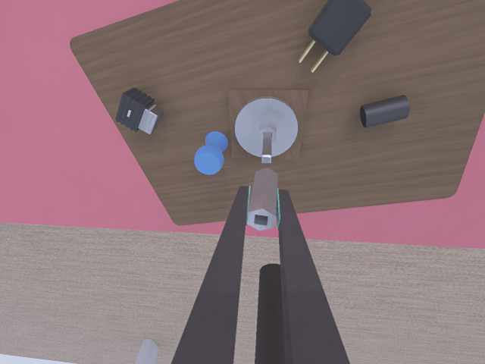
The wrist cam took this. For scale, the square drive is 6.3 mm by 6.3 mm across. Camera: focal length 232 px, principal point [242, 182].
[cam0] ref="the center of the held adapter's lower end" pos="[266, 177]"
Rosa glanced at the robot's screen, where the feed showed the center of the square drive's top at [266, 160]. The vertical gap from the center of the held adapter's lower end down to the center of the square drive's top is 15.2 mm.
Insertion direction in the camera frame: [0.11, -0.60, 0.80]
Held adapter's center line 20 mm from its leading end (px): [263, 198]
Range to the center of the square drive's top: 15.6 cm

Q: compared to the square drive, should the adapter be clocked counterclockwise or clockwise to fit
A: counterclockwise

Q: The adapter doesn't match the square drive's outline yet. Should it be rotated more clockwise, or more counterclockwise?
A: It should be rotated more counterclockwise.

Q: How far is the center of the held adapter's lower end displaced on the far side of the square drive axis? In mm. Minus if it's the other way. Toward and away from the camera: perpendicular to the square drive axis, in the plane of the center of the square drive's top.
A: 4

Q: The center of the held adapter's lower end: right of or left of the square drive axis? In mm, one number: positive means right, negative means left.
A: 0
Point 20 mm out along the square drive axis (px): [265, 177]
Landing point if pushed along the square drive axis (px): [266, 164]

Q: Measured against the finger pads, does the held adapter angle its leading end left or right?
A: Right

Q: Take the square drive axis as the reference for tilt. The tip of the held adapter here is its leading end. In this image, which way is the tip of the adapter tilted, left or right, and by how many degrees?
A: Right, 3 degrees

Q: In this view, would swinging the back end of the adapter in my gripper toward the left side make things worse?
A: Yes
